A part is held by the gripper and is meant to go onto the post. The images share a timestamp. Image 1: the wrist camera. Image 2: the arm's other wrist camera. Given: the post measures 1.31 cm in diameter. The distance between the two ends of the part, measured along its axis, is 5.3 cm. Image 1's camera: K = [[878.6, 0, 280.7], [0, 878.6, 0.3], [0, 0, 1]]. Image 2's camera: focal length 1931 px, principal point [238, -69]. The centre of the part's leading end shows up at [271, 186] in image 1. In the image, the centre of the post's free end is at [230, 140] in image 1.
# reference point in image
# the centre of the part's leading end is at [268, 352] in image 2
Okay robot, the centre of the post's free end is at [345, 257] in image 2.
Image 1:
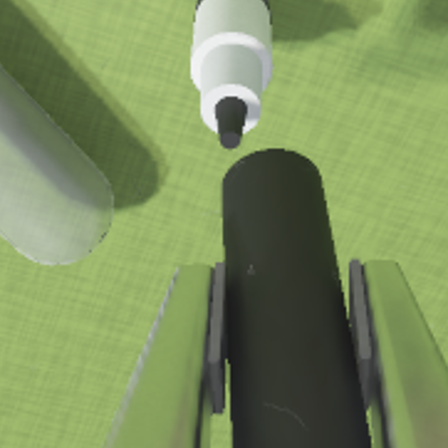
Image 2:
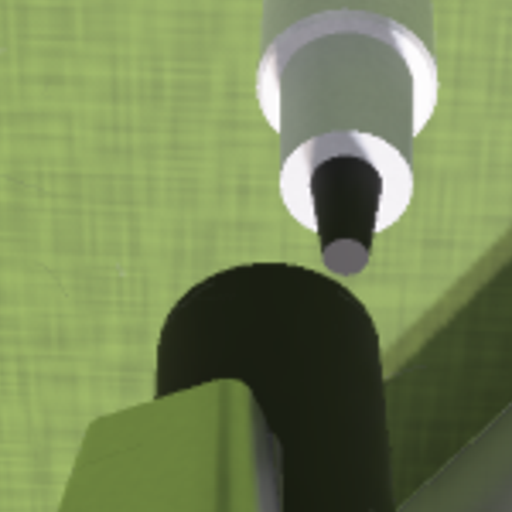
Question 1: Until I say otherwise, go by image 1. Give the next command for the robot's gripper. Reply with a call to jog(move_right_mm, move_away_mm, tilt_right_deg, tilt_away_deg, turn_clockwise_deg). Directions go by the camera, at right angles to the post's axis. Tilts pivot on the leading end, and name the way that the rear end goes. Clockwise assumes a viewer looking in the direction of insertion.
jog(-7.1, 3.5, -3, -4, 0)
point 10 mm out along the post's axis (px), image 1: [229, 174]
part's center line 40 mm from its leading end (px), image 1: [297, 405]
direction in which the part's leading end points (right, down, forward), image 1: [-0.09, -0.50, 0.86]
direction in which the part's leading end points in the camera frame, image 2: [0.00, -0.42, 0.91]
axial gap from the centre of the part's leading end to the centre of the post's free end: 1.83 cm
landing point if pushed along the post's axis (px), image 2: [277, 204]
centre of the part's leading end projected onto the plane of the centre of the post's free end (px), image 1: [268, 123]

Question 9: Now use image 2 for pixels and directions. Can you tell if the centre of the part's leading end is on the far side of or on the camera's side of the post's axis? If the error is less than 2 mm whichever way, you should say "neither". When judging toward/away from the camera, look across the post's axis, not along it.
camera's side

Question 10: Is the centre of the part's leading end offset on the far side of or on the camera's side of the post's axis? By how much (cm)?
camera's side, 0.53 cm

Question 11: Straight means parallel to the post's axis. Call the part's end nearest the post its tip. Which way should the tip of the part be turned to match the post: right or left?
Right

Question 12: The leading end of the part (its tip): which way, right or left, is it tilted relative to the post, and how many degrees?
Left, 3°
